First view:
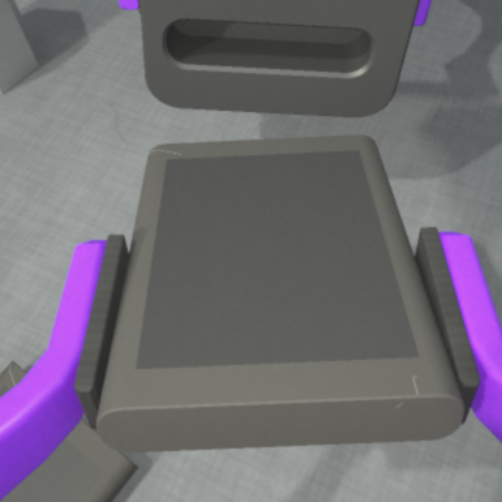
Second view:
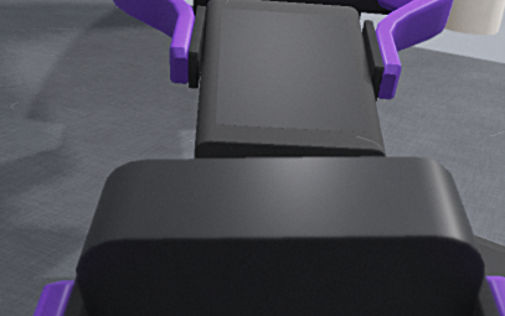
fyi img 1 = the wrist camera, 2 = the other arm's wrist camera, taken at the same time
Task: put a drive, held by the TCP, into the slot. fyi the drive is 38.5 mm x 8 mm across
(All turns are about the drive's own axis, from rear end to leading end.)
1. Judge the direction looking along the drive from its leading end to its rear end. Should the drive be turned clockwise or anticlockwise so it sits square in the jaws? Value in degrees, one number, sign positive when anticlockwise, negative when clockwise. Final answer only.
0

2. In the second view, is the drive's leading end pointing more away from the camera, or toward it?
Toward

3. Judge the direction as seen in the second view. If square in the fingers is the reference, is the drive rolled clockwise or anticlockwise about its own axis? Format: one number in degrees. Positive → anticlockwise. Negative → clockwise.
0

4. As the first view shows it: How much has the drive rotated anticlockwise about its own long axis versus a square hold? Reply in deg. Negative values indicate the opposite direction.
0
